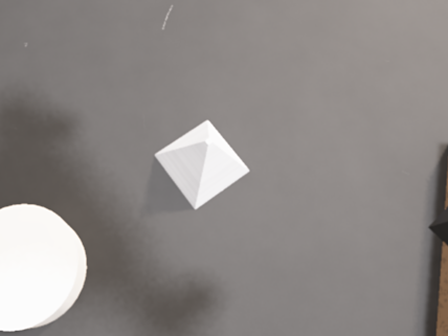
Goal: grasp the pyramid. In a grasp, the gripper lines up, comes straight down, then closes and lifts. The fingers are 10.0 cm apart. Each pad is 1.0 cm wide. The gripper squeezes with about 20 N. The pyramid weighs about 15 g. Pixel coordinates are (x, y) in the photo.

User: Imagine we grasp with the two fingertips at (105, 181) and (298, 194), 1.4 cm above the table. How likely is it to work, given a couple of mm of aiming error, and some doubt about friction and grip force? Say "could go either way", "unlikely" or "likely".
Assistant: unlikely
